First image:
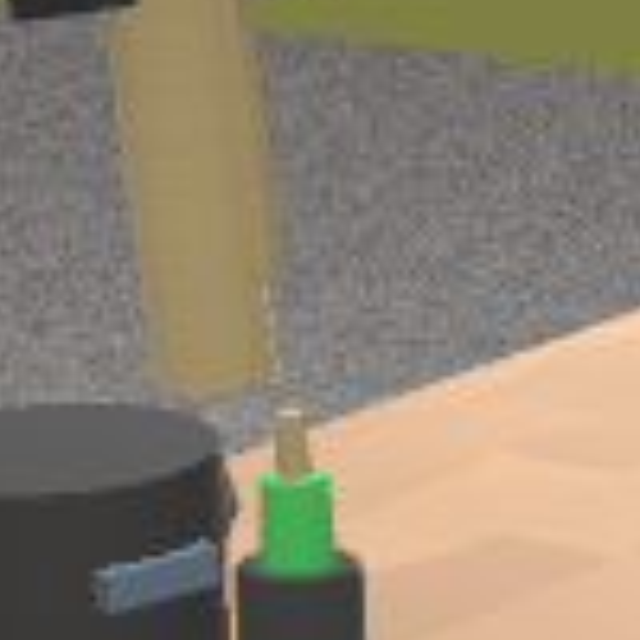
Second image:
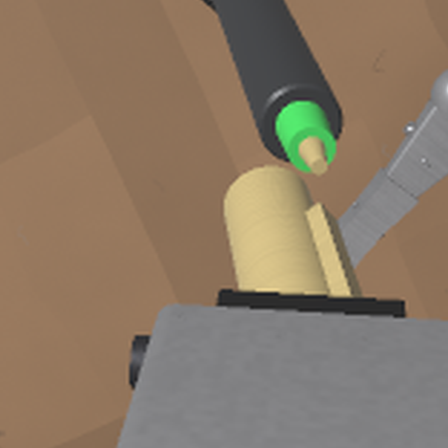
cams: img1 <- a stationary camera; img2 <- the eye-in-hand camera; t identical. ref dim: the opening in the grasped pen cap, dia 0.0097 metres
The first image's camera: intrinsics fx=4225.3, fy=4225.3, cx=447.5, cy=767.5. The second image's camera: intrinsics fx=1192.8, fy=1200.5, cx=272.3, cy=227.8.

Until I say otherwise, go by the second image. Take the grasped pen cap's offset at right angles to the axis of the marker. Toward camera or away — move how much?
1.3 mm toward the camera.
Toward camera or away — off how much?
1.3 mm away from the camera.
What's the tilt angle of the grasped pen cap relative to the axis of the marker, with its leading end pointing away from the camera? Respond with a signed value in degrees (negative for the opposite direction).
-5
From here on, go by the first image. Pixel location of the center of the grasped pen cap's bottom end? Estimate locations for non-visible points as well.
(216, 378)
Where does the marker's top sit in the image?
(290, 413)
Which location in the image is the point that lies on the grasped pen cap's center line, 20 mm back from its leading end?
(192, 198)
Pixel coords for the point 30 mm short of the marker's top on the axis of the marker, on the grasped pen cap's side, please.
(278, 135)
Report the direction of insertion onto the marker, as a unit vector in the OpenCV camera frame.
[0.03, 0.94, 0.35]
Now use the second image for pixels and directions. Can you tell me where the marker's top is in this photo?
(319, 167)
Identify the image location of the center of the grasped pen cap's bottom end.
(267, 204)
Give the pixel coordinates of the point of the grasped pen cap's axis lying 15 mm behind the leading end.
(281, 259)
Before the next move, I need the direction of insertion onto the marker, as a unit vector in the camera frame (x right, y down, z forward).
[-0.14, -0.45, 0.88]
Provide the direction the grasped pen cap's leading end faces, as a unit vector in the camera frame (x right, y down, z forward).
[-0.14, -0.53, 0.84]
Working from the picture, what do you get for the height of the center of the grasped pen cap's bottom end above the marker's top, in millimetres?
2.8
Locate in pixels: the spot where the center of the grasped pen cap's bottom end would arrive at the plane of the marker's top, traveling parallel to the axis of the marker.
(264, 196)
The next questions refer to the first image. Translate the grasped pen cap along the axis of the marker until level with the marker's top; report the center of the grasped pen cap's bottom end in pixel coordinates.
(218, 403)
